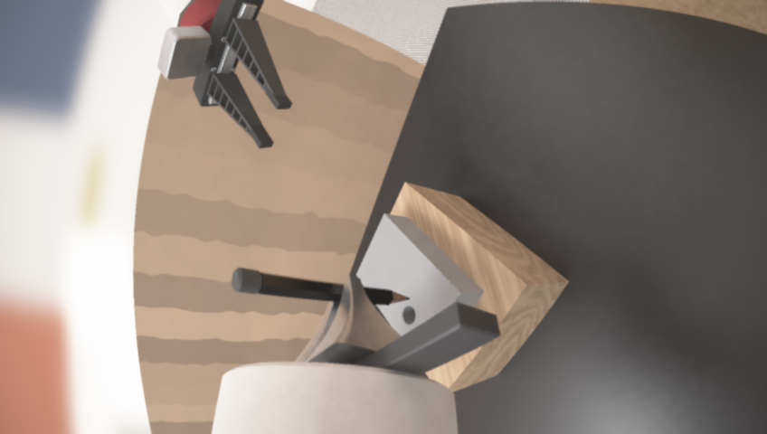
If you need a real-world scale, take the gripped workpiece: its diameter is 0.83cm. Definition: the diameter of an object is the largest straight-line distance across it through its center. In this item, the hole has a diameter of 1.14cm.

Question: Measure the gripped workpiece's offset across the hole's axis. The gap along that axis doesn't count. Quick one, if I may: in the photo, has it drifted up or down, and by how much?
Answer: Up, 9.0 mm

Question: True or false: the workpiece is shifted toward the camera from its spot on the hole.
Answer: True

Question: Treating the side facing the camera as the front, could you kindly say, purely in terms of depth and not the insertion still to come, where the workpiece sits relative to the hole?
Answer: In front of it

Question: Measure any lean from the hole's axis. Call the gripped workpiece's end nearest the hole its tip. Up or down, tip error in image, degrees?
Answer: Down 3.7°

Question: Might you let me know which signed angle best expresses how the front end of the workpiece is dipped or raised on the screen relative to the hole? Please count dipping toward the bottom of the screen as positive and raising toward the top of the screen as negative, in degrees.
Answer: +3.7°

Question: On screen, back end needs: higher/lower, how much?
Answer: Lower, 3.7°

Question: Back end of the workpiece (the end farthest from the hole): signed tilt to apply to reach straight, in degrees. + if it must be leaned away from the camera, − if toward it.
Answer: 8.6°
